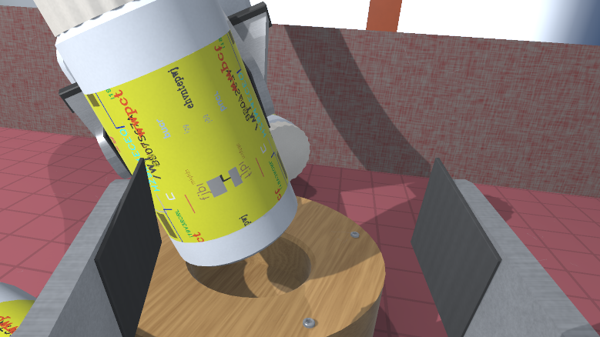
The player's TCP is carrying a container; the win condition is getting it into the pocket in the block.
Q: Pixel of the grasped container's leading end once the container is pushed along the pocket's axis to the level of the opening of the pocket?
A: (237, 264)

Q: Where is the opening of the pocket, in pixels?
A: (251, 256)

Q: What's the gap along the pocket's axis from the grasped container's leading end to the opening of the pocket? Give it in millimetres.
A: 18.6 mm

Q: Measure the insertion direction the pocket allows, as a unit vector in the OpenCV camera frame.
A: [-0.06, 0.91, 0.40]

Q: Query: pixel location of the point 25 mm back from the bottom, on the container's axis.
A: (213, 173)

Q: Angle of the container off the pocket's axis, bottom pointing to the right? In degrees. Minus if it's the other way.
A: +24

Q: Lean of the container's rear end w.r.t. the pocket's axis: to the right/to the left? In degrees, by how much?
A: 24 degrees left

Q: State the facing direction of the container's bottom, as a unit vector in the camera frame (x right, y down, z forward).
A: [0.35, 0.82, 0.45]

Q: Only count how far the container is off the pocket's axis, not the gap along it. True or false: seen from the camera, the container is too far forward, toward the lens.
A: True

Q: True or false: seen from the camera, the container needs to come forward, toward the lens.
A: False

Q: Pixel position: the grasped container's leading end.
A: (238, 225)

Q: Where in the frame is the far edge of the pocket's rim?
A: (251, 228)

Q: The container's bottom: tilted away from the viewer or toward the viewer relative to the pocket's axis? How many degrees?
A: 5 degrees away

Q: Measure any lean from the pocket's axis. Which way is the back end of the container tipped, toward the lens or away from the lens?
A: Toward the lens
